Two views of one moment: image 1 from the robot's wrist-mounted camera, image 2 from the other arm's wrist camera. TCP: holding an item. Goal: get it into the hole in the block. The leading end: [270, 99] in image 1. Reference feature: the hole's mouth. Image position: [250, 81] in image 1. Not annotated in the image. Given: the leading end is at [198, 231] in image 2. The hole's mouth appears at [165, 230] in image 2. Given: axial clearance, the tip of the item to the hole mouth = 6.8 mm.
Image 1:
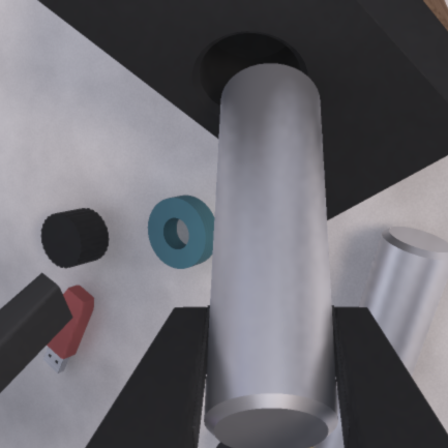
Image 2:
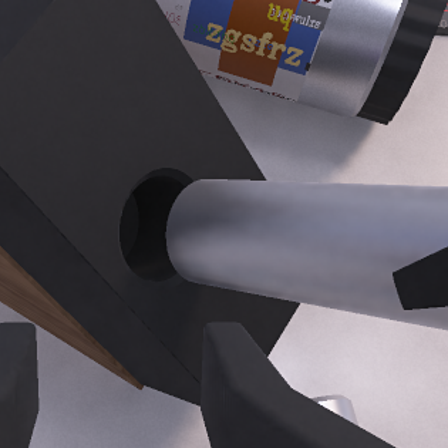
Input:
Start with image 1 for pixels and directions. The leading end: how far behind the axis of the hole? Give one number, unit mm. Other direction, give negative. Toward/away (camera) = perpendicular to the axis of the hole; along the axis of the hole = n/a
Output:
+0.3
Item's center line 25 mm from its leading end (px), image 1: [270, 166]
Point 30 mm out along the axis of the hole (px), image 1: [248, 159]
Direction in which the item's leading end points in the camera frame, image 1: [0.00, -0.83, 0.55]
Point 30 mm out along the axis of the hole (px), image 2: [252, 240]
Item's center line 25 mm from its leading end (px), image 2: [273, 239]
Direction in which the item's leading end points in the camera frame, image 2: [-0.63, -0.18, 0.76]
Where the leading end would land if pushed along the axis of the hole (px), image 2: [180, 229]
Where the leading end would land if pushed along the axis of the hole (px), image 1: [270, 82]
